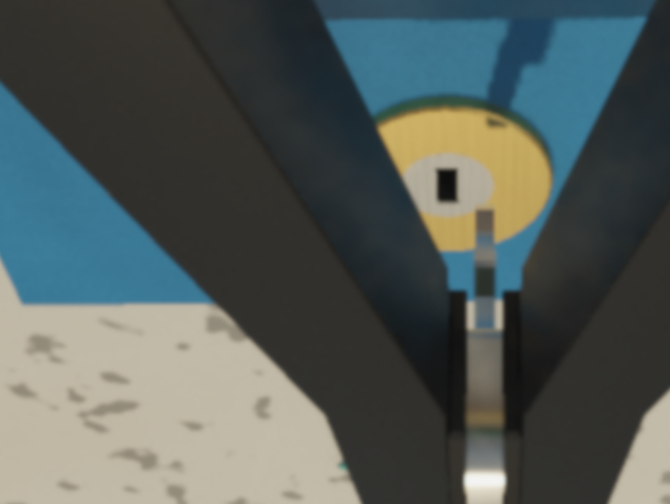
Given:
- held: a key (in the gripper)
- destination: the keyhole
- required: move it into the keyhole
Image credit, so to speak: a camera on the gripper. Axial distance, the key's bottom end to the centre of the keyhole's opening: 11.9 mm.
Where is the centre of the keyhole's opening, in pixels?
(447, 185)
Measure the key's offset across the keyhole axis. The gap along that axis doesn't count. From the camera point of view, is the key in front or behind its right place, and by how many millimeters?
In front, 9 mm
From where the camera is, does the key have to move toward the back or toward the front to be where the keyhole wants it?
back
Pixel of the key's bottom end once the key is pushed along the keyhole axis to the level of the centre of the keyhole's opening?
(483, 137)
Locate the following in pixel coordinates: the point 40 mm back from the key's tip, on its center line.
(484, 454)
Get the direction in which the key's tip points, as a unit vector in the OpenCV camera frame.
[0.00, -0.75, 0.66]
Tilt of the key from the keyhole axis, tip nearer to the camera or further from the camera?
Further
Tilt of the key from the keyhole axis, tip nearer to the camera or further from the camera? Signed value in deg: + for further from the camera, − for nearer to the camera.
12
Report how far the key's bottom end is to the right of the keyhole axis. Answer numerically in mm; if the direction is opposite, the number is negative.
5
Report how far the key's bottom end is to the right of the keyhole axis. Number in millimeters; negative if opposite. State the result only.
5
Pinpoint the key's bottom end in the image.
(484, 210)
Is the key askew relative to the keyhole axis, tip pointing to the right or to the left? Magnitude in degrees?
Right, 1°
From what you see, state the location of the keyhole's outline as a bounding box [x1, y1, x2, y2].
[435, 168, 458, 202]
